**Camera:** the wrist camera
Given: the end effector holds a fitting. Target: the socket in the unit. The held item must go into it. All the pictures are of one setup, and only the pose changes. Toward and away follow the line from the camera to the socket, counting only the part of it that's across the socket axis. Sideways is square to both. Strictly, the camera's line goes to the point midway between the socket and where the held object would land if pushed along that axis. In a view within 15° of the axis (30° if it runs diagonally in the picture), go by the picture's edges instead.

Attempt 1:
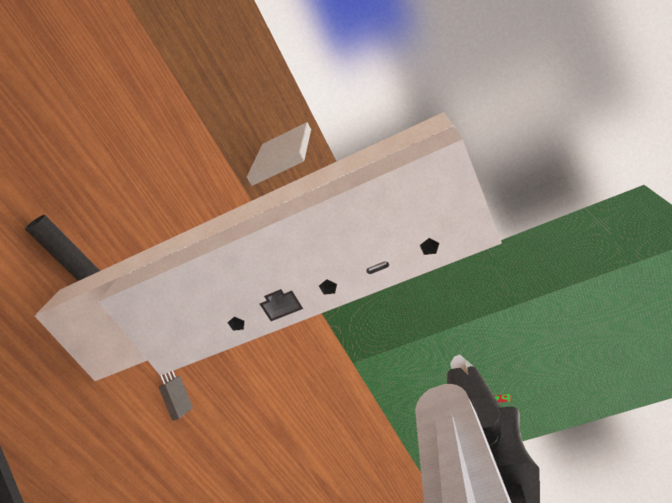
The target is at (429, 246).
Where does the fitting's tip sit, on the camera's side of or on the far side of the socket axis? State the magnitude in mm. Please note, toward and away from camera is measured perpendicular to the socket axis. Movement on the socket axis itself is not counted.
far side, 2.4 mm
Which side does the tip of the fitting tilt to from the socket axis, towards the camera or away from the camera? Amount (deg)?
towards, 0.9 degrees
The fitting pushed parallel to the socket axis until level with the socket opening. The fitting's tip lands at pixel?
(429, 253)
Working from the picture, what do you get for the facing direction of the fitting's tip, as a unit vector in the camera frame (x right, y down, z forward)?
[0.05, -0.49, 0.87]

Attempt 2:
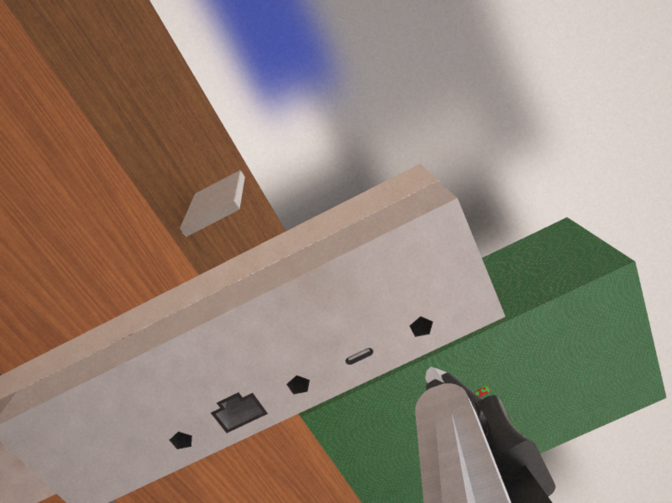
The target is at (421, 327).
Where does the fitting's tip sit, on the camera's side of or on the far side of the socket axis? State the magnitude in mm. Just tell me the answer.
far side, 1.3 mm
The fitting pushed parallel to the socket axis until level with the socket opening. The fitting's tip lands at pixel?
(414, 334)
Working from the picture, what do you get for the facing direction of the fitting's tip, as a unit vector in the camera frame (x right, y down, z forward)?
[-0.19, -0.36, 0.91]

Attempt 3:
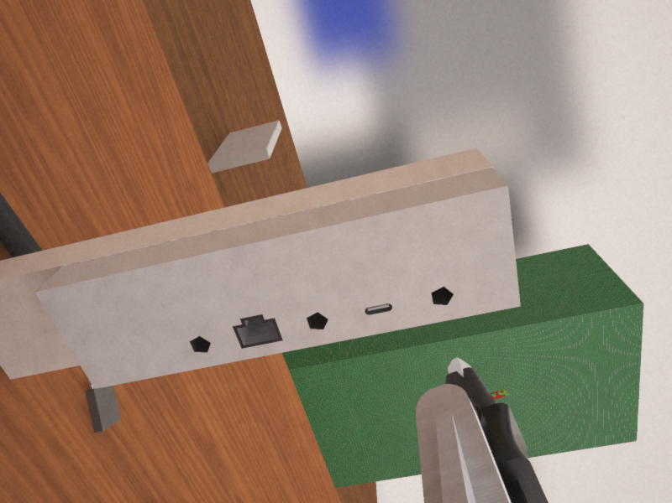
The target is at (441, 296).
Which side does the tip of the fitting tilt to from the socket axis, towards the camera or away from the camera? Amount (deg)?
towards, 0.7 degrees
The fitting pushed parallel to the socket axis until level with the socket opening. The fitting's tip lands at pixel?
(437, 297)
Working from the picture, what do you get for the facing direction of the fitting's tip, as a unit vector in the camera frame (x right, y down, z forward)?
[0.03, -0.47, 0.88]

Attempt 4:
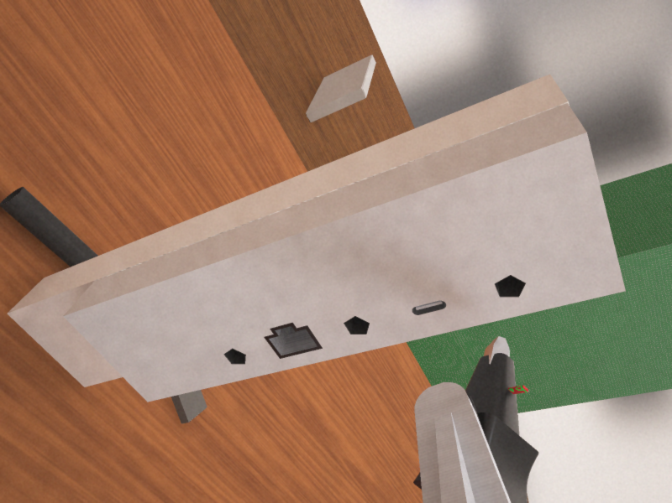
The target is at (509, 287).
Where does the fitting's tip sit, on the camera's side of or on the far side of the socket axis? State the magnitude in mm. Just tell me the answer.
far side, 10.0 mm
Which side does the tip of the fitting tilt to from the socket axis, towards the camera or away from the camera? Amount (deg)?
towards, 8.7 degrees
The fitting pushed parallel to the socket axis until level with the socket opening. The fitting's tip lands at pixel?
(497, 321)
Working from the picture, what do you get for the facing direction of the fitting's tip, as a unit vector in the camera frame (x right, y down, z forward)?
[0.36, -0.70, 0.61]

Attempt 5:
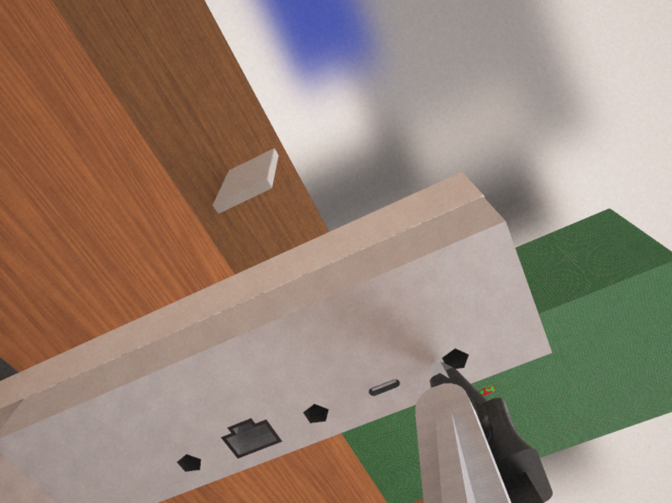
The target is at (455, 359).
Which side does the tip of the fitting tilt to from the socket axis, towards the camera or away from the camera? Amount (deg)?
towards, 2.6 degrees
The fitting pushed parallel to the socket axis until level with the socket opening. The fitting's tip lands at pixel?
(436, 361)
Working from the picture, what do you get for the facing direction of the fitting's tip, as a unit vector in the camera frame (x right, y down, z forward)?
[-0.15, -0.43, 0.89]

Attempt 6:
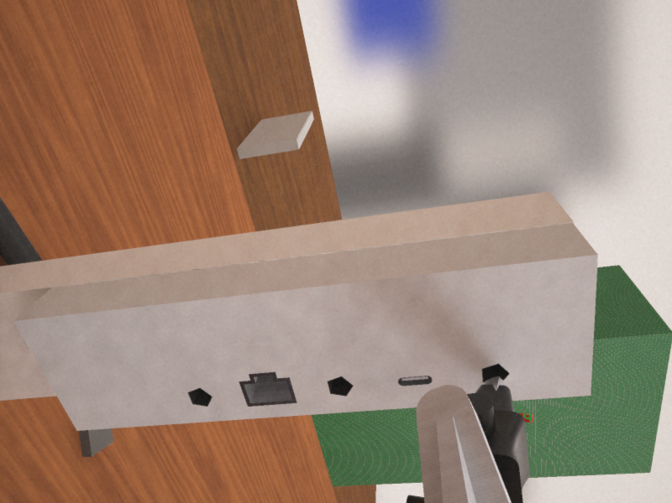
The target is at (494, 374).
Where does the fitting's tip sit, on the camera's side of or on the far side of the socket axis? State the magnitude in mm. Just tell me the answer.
far side, 1.5 mm
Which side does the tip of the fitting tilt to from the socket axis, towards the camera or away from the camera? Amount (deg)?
away, 13.4 degrees
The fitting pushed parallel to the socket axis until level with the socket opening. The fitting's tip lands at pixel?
(497, 378)
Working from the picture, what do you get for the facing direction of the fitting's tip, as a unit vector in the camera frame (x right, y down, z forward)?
[0.40, -0.31, 0.86]

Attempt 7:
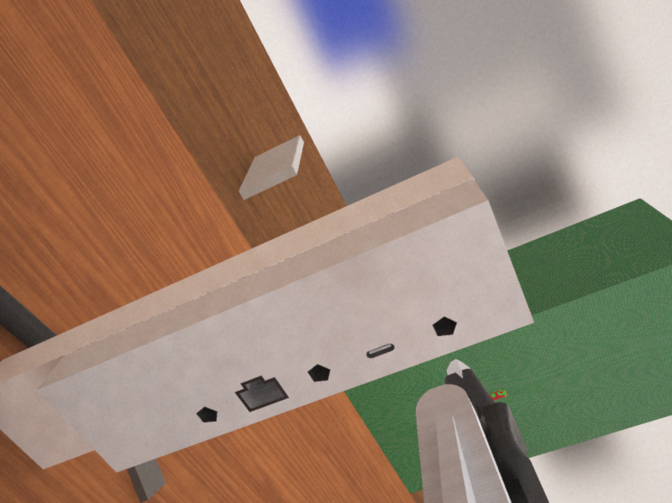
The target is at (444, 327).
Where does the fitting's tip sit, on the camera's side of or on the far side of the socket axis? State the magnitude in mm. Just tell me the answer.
0.0 mm
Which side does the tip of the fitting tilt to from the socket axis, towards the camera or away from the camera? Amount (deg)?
0.0 degrees
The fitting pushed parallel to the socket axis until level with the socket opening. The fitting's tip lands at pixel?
(444, 327)
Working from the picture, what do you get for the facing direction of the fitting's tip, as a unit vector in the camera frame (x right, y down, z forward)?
[0.02, -0.45, 0.89]
